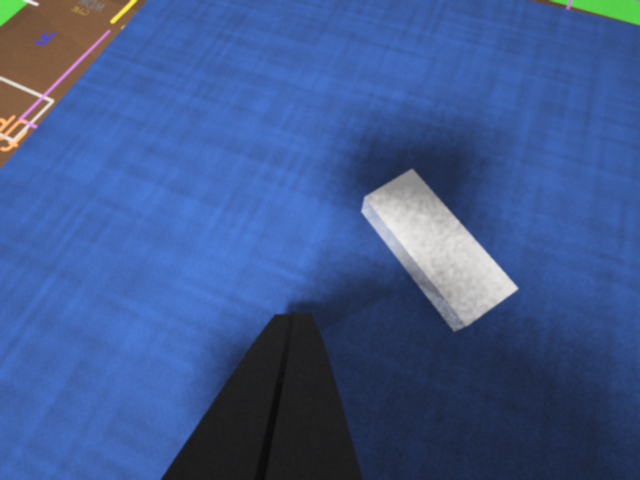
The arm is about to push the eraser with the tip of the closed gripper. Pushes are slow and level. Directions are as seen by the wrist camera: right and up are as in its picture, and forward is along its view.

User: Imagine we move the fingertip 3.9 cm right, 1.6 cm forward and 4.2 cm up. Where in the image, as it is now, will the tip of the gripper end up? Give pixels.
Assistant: (405, 200)

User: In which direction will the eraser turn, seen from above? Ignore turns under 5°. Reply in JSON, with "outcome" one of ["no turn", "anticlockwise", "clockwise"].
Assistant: {"outcome": "clockwise"}

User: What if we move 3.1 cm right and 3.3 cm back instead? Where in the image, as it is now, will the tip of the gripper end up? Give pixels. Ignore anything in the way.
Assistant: (421, 363)

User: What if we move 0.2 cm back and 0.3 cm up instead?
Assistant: (293, 319)

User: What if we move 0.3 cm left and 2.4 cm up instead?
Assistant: (283, 252)

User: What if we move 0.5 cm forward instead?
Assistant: (295, 323)

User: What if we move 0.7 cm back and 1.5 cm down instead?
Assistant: (292, 383)
